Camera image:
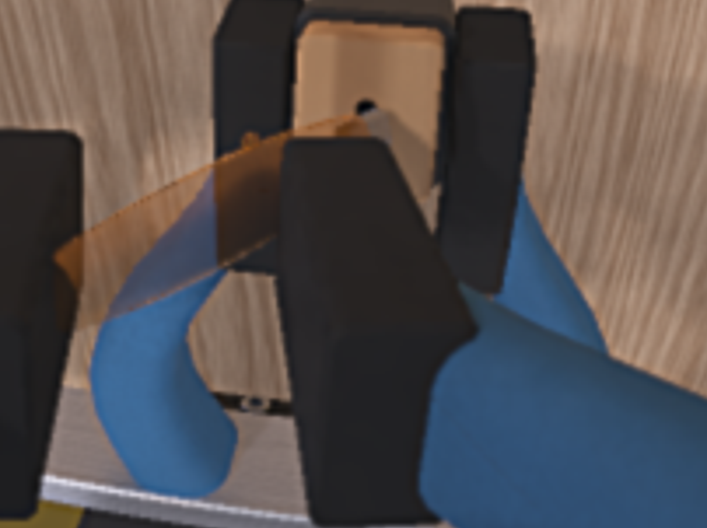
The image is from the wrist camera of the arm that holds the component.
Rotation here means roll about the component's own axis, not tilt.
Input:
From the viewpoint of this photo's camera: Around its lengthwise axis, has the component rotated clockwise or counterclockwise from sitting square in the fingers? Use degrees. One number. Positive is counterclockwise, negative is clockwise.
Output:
17
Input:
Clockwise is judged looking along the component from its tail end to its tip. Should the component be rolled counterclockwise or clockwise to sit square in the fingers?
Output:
clockwise
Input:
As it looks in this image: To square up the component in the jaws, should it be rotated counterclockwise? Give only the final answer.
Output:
no
